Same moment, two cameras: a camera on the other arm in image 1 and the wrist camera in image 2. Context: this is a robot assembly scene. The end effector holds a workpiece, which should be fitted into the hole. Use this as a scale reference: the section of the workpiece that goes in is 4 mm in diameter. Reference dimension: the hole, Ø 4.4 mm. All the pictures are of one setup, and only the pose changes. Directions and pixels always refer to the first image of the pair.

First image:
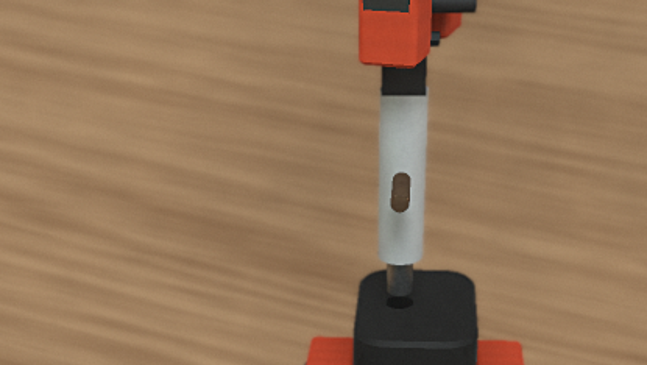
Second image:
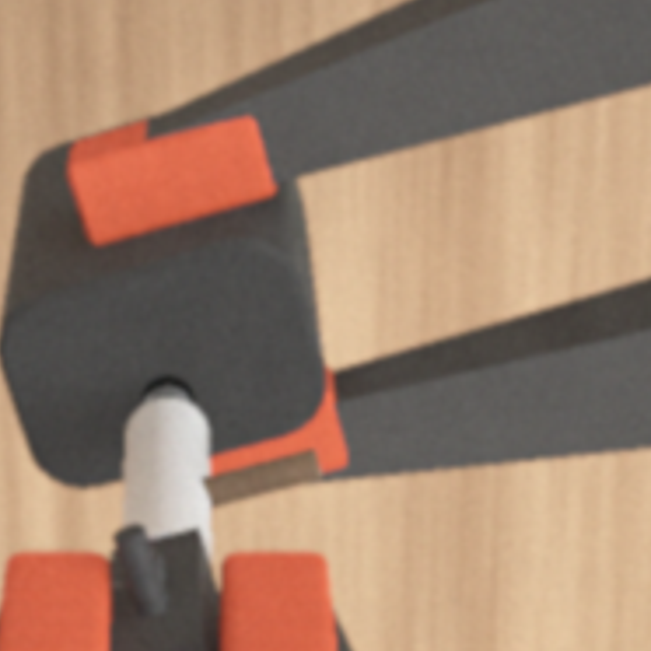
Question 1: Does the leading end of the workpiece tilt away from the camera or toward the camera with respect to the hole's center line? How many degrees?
0.0°

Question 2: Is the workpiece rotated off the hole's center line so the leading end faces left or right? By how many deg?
0.0°

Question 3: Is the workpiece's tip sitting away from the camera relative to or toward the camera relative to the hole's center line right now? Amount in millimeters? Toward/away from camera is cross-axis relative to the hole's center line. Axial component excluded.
0 mm
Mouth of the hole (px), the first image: (399,302)
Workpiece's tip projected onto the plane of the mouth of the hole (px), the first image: (399,302)
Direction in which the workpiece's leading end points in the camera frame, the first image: [0.04, 0.84, 0.55]

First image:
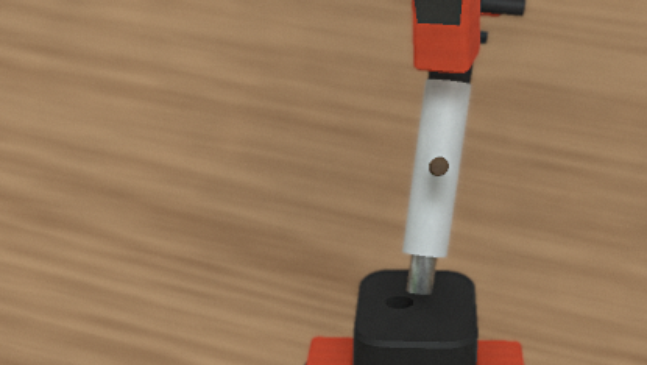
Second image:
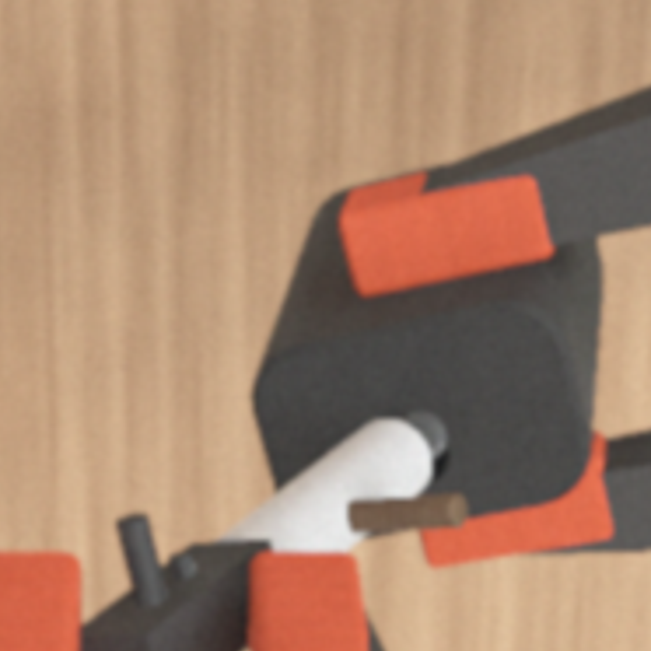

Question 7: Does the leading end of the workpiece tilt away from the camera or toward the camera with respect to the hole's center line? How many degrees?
Toward, 20.1°

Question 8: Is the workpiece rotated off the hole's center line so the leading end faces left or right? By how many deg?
Left, 6.2°

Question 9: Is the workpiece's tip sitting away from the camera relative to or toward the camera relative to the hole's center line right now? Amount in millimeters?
Toward, 1 mm
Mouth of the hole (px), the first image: (399,302)
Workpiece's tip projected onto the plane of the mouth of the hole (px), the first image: (418,305)
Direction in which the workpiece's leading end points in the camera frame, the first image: [-0.11, 0.96, 0.24]

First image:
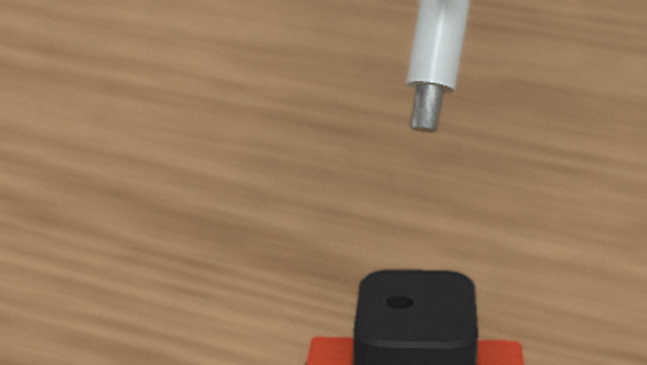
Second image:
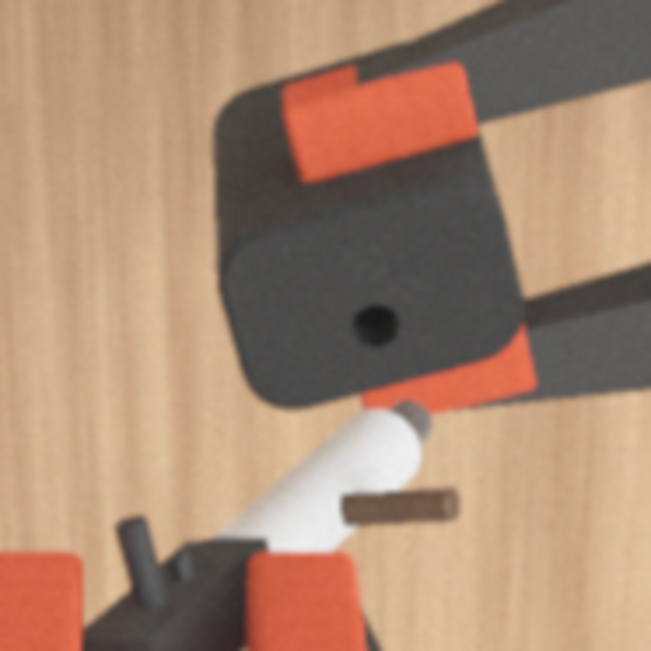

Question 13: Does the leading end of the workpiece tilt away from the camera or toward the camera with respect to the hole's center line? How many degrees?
Toward, 27.6°

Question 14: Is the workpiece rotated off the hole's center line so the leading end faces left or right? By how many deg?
Left, 8.1°

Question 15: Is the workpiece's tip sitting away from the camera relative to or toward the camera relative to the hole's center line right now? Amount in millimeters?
Toward, 2 mm
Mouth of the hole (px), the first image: (399,302)
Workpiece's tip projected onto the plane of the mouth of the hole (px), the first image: (417,308)
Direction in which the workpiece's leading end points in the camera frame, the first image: [-0.16, 0.98, 0.11]

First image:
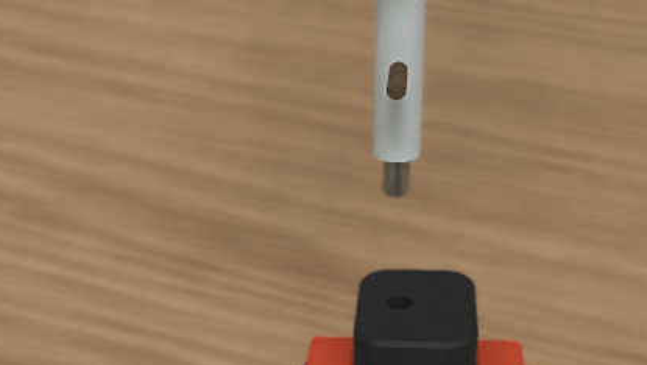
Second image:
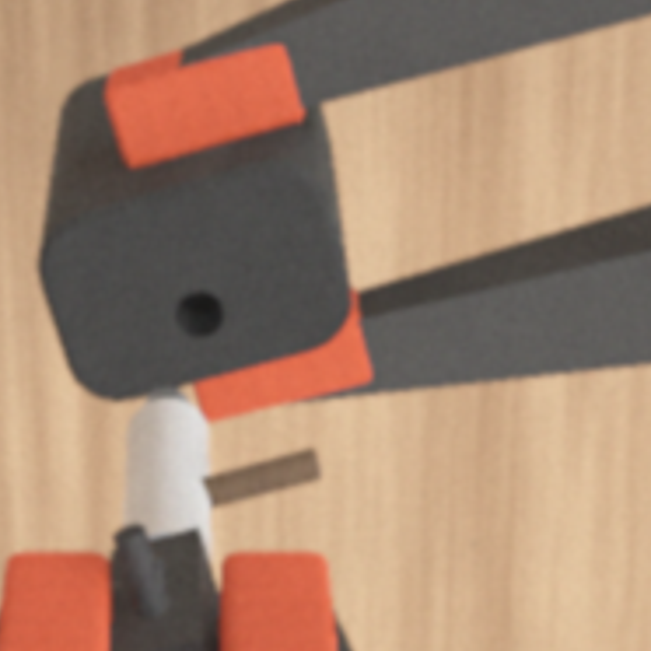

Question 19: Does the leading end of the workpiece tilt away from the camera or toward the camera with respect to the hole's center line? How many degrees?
Away, 0.5°

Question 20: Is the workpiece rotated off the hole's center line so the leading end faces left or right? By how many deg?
Left, 0.3°

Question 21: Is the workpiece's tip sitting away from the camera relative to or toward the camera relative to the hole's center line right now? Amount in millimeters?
Away, 3 mm
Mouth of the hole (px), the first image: (399,302)
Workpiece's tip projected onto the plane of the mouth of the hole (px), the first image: (393,293)
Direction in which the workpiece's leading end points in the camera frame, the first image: [0.03, 0.83, 0.56]

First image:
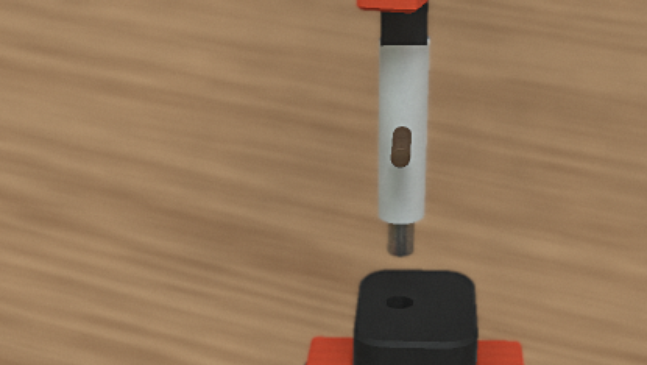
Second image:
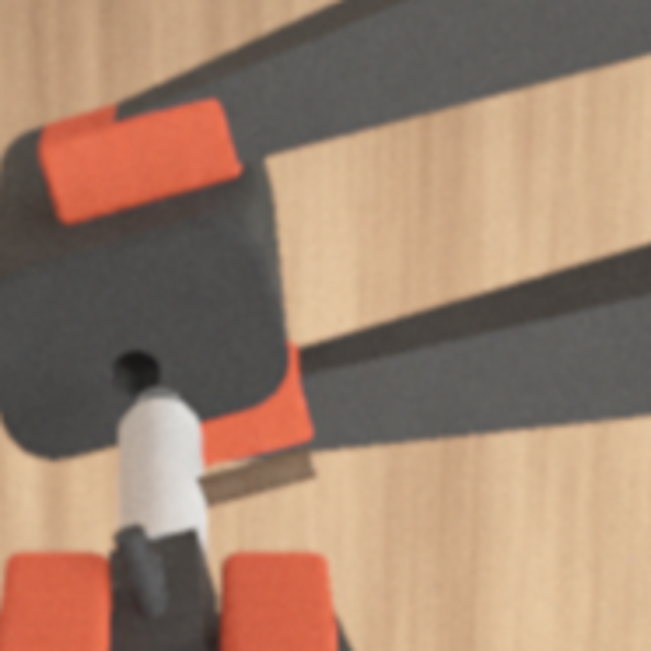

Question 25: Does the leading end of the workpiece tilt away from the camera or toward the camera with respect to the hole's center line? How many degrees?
Away, 1.0°

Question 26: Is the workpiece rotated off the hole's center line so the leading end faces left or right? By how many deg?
Right, 0.3°

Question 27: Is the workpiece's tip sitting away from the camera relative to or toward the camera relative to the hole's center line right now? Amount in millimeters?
Toward, 2 mm
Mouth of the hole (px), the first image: (399,302)
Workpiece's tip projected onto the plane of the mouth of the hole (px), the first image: (399,308)
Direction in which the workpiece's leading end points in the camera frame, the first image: [0.04, 0.83, 0.56]

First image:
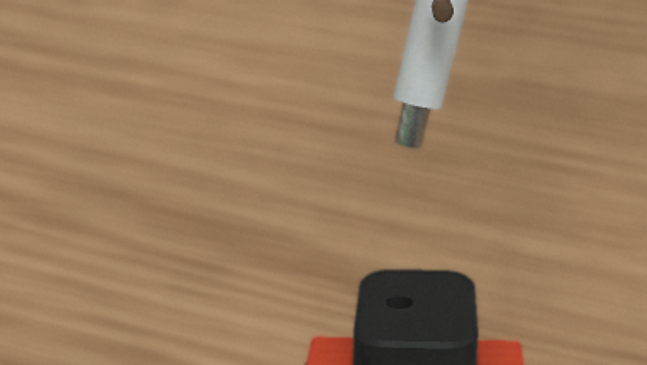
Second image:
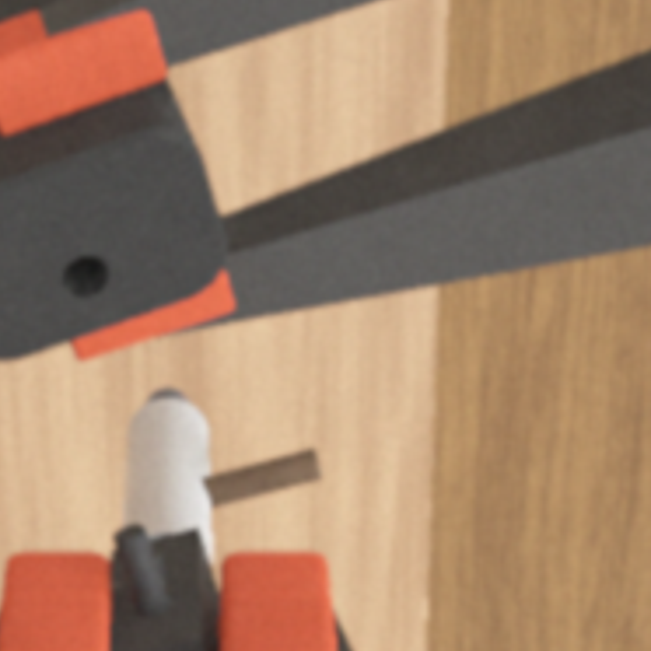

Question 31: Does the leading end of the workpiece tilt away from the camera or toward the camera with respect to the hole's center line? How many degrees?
Toward, 8.3°

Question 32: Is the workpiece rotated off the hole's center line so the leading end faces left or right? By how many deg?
Left, 12.1°

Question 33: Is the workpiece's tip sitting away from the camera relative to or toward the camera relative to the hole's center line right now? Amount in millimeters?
Toward, 3 mm
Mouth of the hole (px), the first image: (399,302)
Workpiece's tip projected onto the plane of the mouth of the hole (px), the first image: (403,310)
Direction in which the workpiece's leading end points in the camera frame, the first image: [-0.19, 0.88, 0.43]
